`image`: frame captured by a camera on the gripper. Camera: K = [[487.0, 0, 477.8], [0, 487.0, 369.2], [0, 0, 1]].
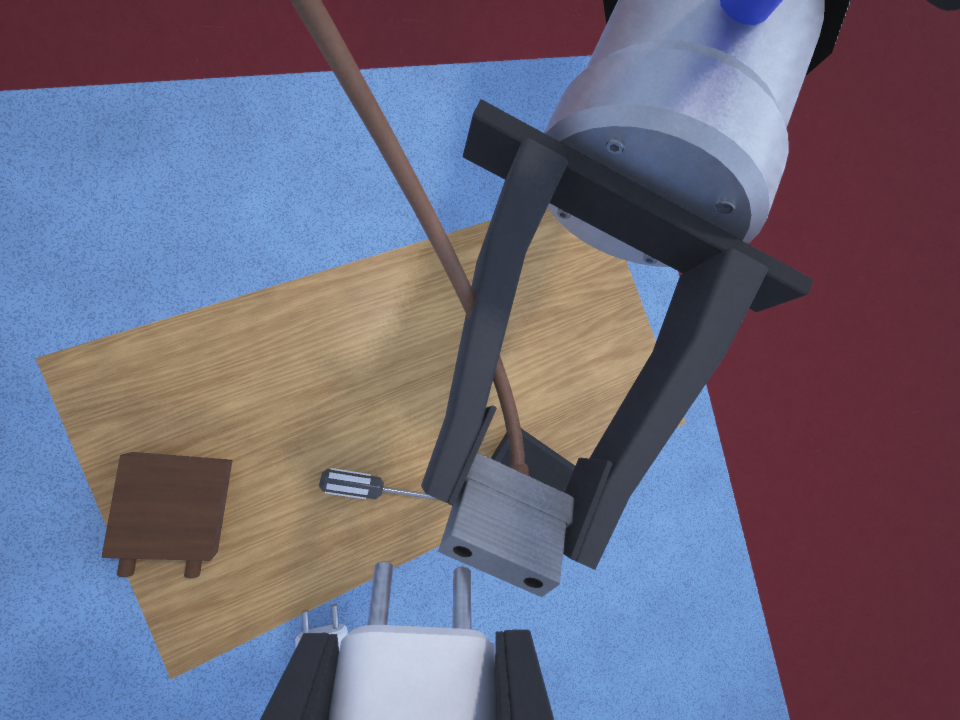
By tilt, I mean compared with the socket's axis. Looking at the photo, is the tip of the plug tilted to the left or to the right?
To the left.
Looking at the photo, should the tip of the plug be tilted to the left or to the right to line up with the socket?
To the right.
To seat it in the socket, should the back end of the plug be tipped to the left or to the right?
left
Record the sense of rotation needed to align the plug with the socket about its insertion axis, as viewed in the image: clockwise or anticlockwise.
clockwise
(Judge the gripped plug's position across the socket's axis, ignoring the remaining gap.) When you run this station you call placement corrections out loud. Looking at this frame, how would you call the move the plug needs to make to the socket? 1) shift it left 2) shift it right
2
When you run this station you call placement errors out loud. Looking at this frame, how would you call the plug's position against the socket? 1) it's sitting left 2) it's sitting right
1
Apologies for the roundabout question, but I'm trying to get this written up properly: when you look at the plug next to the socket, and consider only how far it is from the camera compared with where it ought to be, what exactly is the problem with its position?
It's too far from the camera
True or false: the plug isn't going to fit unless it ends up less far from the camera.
True
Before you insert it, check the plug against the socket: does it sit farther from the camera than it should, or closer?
Farther
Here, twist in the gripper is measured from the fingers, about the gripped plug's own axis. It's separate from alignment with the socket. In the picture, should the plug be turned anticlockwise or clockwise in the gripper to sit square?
anticlockwise
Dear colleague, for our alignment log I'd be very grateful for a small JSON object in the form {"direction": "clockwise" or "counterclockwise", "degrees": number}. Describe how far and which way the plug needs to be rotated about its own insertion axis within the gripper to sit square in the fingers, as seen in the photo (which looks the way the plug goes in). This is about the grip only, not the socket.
{"direction": "counterclockwise", "degrees": 12}
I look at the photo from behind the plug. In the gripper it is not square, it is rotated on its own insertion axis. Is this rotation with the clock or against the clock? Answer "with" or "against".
with
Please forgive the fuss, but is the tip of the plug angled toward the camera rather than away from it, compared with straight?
Yes
